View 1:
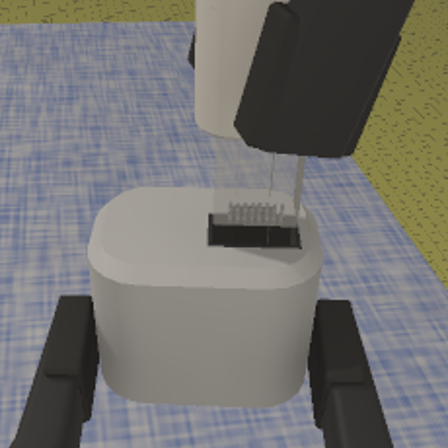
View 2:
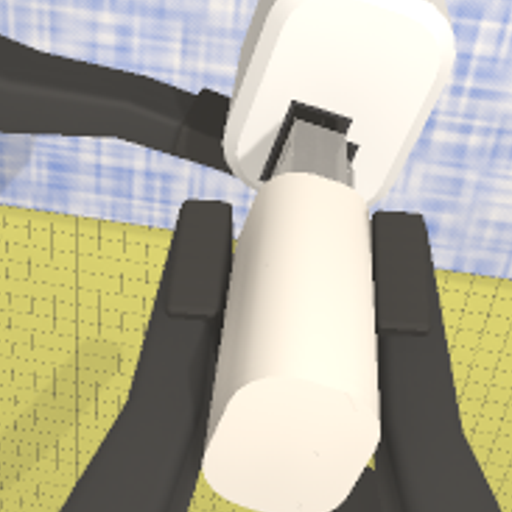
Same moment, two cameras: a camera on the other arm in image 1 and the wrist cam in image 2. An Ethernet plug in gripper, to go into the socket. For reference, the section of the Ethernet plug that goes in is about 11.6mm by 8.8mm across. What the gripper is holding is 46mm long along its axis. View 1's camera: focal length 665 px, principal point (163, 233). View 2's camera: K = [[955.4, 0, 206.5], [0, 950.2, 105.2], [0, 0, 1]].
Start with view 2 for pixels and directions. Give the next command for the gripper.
It's lined up and straight, so slide it straight in.
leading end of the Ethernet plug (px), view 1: (254, 213)
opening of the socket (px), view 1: (253, 230)
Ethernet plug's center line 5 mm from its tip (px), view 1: (256, 183)
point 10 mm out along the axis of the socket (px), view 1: (257, 171)
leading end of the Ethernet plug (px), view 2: (304, 162)
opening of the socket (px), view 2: (304, 150)
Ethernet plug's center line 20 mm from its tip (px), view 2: (299, 261)
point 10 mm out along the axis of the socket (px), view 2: (302, 193)
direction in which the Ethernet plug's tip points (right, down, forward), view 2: [0.12, -0.49, 0.86]
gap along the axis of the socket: 3 mm
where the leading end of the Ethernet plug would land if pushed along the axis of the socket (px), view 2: (305, 150)
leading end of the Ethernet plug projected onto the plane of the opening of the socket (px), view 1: (252, 230)
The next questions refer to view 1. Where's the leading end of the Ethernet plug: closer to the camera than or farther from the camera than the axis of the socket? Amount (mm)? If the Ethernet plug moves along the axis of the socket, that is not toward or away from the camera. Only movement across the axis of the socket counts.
0 mm
